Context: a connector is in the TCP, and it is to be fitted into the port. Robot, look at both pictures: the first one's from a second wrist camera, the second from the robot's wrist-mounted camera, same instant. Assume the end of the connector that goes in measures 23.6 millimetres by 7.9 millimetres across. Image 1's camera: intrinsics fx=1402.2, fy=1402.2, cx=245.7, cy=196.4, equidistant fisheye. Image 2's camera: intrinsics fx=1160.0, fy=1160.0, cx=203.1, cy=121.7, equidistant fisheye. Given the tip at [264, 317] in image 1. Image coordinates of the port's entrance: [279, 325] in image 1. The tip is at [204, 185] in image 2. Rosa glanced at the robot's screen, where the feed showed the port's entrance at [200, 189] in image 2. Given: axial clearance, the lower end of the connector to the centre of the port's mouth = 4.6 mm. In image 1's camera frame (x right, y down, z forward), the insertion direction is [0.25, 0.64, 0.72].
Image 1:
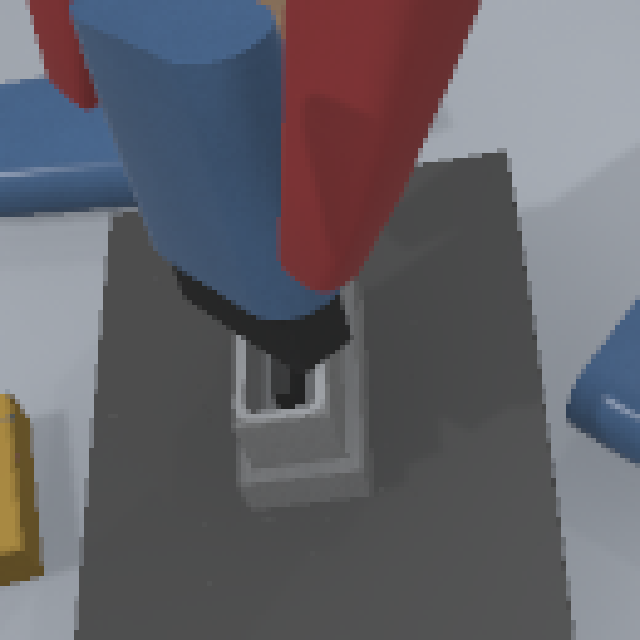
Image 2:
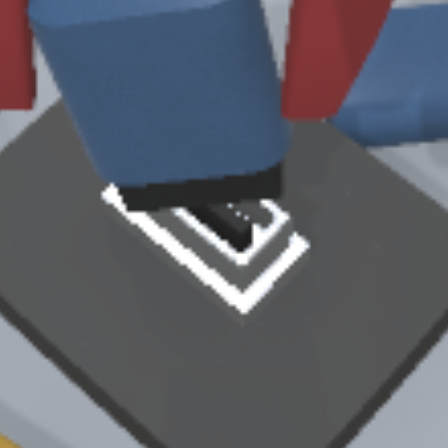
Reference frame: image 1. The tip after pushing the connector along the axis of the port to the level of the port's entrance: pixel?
[273, 339]
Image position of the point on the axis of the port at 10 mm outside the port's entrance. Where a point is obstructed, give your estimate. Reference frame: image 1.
[259, 276]
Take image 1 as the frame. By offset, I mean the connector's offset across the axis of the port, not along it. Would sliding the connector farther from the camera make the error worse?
No
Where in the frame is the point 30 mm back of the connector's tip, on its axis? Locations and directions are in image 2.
[158, 48]
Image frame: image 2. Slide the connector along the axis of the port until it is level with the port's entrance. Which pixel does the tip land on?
[206, 199]
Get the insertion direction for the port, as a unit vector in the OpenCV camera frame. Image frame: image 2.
[0.05, 0.52, 0.85]
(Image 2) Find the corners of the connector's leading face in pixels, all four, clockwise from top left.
[128, 172], [283, 155], [284, 199], [125, 215]
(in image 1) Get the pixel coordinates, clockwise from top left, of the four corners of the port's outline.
[246, 253], [312, 243], [316, 404], [244, 414]
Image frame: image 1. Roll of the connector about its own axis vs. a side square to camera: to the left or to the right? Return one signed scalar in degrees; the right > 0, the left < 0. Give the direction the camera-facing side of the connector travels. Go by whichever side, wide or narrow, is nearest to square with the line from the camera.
28
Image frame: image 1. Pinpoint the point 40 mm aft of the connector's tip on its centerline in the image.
[172, 29]
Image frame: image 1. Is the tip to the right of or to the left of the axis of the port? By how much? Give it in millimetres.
Left, 1.3 mm
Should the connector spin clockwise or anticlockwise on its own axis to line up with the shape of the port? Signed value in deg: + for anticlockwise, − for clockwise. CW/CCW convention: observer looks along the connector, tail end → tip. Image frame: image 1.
-43
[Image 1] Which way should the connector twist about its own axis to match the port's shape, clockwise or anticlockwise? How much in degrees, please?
Clockwise, 43°
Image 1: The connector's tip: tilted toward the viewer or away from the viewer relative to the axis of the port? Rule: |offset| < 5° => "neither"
Toward
